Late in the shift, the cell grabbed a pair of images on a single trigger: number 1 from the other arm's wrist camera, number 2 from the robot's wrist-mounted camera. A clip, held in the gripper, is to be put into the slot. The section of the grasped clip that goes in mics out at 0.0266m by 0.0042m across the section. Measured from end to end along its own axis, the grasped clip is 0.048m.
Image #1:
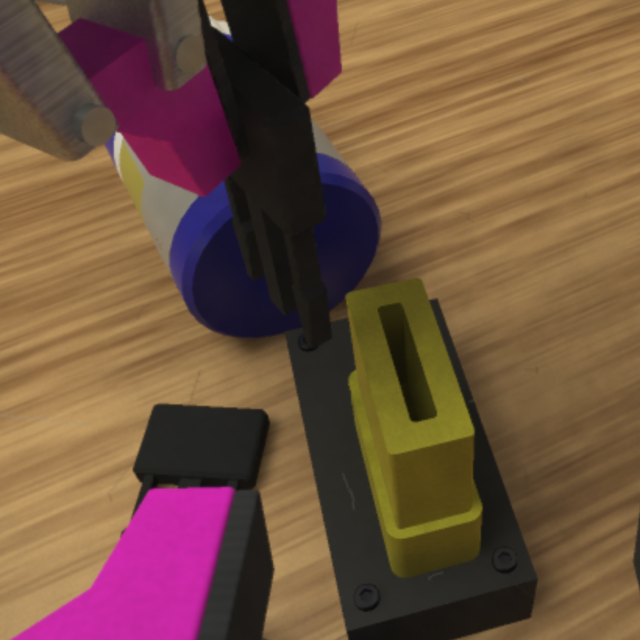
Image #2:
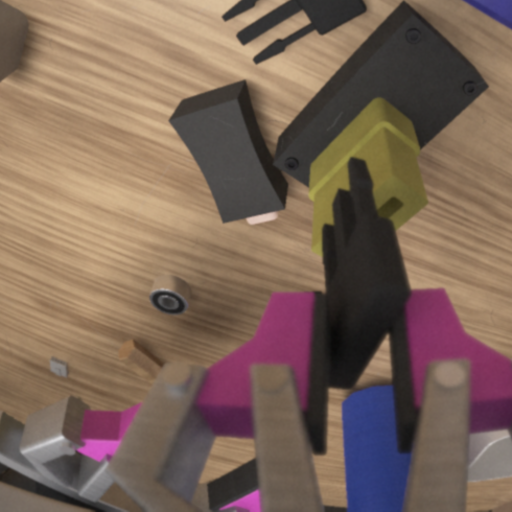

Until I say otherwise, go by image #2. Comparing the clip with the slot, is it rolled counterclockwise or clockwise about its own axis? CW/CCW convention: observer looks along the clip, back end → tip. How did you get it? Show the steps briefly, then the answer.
Across its tip, its midline runs from (334, 195) to (350, 198)
Matched to the slot, that would run from (336, 192) to (348, 201)
So it's rolled about 21° counterclockwise
Final answer: Counterclockwise
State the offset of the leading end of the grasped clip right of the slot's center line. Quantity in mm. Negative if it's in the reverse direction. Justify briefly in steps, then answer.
Tip at (342, 197), slot at (367, 227)
Gap along the axis ≈ 10.6 mm
Pushed straight in, it lands at (342, 173)
Its miss has a component of 22.5 px left
Scale that way ≈ 3.44 px/mm
Offset = 22.5 / 3.44 = 6.5 mm
Final answer: -6.5
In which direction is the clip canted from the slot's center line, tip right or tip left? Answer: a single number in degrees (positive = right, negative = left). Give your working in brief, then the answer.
Tip at (342, 197)
30 mm back along its center line: (353, 277)
If it were straight, that would be at (345, 284)
The difference has a component of 8.5 px right
At about 4.81 px/mm, that's 8.5 / 4.81 = 1.8 mm
Its back end leans asin(1.8 / 30) = 3° that way, so its tip points left
Final answer: -3
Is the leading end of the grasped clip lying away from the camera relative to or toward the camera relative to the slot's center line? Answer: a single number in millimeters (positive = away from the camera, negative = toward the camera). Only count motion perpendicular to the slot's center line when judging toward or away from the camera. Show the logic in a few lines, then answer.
Image #2: tip at (342, 197), slot at (367, 227)
Image #1: tip at (288, 304), slot at (406, 359)
Let g be the gap along the axis, d the offset away from image #2's camera, and s the offset to the right in image #2
s ≈ -6.5 mm
In image #2 it looks -8.4 mm out along the axis: 0.66 g + 0.75 d + 0.03 s = -8.4
In image #1 it looks 11.4 mm out along the axis: 0.59 g - 0.46 d + 0.66 s = 11.4
Solving: g = 10.7 mm, d = -20.4 mm
Final answer: -20.4
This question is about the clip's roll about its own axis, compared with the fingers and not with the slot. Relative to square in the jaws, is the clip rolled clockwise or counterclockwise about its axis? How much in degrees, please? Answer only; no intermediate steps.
Clockwise, 21°
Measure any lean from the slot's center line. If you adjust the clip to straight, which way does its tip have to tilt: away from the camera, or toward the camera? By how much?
Toward the camera, 3 degrees
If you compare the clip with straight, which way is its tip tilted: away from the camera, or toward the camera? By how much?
Away from the camera, 3 degrees
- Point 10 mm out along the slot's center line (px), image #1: (403, 326)
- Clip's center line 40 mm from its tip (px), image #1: (247, 116)
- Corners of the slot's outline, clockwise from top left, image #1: (376, 307), (401, 301), (438, 416), (411, 423)
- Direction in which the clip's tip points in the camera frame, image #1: [0.04, 0.70, 0.71]
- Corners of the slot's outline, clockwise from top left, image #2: (333, 248), (393, 195), (405, 204), (345, 255)
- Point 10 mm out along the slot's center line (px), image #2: (370, 250)
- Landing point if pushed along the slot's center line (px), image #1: (296, 340)
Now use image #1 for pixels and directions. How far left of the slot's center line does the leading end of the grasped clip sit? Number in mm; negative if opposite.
19.7
